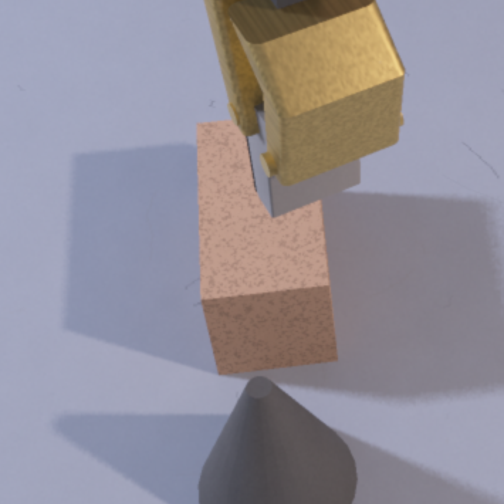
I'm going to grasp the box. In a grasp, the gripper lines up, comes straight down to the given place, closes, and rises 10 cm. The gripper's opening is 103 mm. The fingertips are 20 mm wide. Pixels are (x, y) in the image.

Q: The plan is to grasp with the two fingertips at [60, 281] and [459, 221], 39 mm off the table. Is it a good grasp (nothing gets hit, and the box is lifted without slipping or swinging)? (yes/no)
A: no
